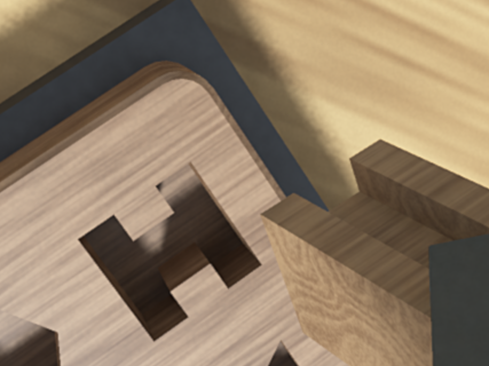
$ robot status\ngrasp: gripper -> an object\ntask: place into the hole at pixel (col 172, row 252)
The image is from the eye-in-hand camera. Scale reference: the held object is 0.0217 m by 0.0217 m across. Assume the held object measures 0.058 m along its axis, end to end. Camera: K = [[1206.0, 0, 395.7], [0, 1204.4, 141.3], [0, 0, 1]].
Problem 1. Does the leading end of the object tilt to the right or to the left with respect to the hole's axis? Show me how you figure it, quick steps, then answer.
Leading end at [341, 236]
10 mm back along its center line: [382, 259]
If it were straight, that would be at [361, 252]
The difference has a component of 22.2 px to the right
At about 6.85 px/mm, that's 22.2 / 6.85 = 3.2 mm
Its rear end leans asin(3.2 / 10) = 19° that way, so its leading end points to the left
Answer: left

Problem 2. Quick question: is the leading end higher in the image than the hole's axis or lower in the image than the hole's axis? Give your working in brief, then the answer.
Leading end at [341, 236], hole at [172, 252]
Gap along the axis ≈ 42.4 mm
Pushed straight in, it lands at [274, 181]
Its miss has a component of 63.3 px toward the top of the picture
Scale that way ≈ 5.49 px/mm
Offset = 63.3 / 5.49 = 11.5 mm
Answer: higher

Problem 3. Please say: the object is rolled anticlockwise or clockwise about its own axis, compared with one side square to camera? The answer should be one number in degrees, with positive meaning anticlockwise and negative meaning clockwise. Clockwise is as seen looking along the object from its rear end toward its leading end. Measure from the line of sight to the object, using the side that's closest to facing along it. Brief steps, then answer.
Across its leading end, its midline runs from [282, 275] to [397, 199]
Square to the camera, that would run from [303, 300] to [378, 172]
So it's rolled about 34° clockwise
Answer: -34

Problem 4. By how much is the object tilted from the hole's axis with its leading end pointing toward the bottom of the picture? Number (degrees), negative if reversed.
-8

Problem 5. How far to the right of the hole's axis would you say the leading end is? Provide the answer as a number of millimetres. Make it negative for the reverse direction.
+18.7

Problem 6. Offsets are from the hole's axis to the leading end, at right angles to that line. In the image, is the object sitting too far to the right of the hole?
Yes

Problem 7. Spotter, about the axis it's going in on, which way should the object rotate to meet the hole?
Counterclockwise

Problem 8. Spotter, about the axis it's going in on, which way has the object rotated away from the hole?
Clockwise
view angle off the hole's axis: 17 degrees
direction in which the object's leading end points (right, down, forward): [-0.61, -0.28, 0.74]
